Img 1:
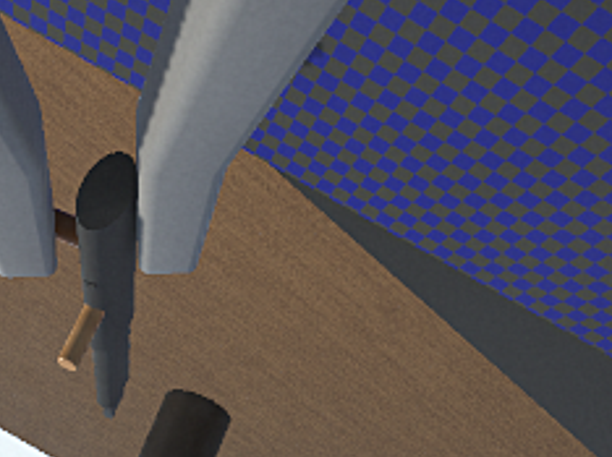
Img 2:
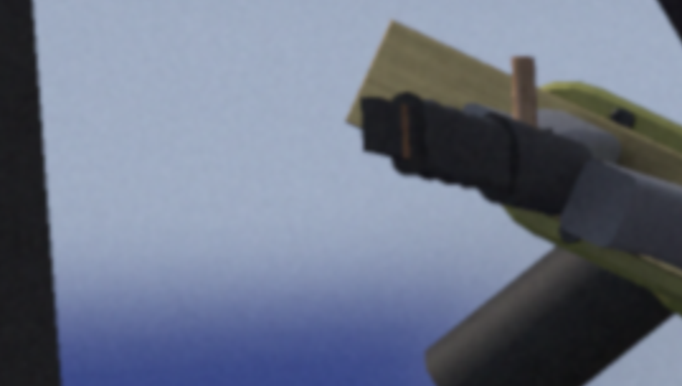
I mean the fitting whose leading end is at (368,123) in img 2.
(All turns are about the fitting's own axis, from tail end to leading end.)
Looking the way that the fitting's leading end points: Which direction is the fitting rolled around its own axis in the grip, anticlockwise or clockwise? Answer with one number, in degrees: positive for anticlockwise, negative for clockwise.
-27

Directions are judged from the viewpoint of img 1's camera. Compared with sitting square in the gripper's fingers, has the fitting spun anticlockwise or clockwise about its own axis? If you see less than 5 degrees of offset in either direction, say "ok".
clockwise

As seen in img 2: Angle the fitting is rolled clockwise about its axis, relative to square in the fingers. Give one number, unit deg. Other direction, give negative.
-27

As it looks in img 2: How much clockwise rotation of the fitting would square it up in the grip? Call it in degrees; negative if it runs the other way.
27
